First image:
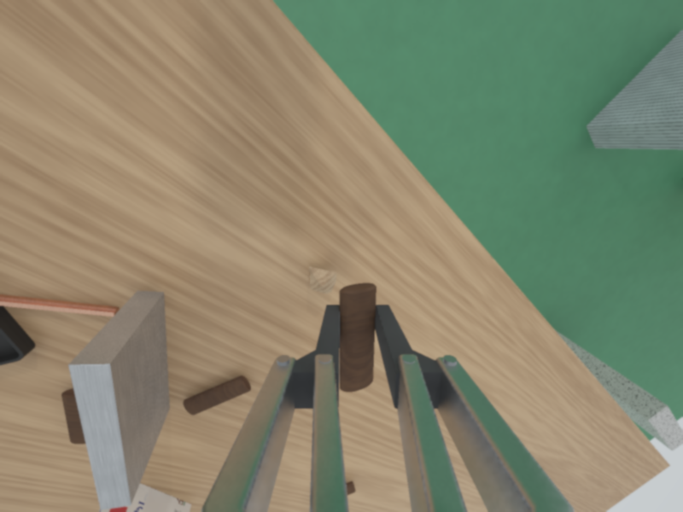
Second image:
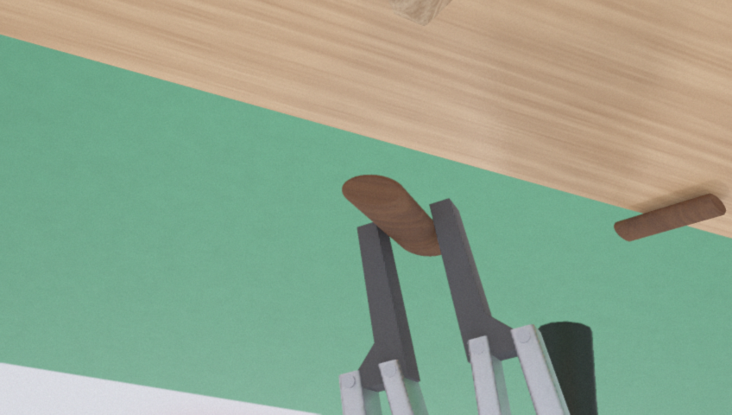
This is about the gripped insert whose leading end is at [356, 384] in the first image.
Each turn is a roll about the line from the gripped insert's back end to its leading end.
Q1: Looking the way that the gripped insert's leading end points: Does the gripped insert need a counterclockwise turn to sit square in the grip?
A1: no
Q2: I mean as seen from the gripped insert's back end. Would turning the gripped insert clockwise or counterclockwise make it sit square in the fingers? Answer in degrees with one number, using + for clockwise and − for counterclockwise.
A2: 26.3
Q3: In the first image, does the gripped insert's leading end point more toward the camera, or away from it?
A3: away
